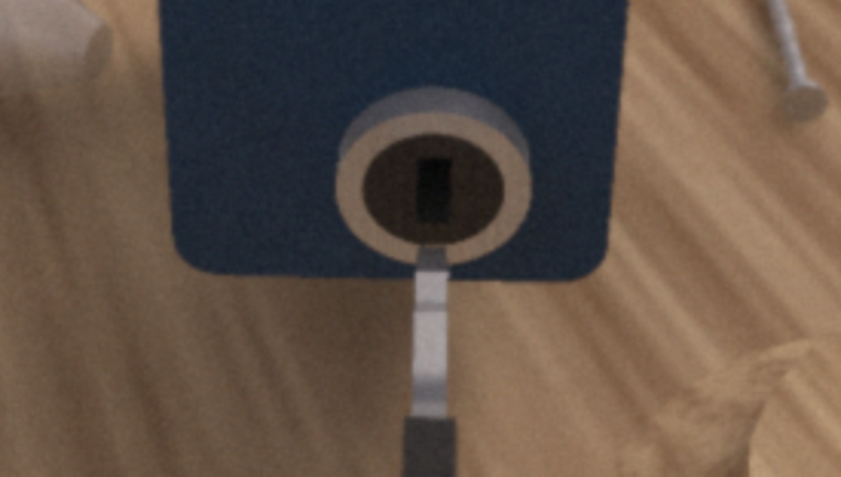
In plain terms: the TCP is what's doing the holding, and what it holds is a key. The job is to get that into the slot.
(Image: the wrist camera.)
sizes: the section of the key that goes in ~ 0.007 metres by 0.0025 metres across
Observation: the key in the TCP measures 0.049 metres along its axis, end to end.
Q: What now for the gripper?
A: It's lined up and straight, so push it straight in.
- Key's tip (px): (431, 256)
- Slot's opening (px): (433, 190)
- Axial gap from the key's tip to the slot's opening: 0.0085 m
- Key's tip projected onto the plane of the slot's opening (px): (433, 189)
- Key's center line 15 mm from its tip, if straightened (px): (428, 396)
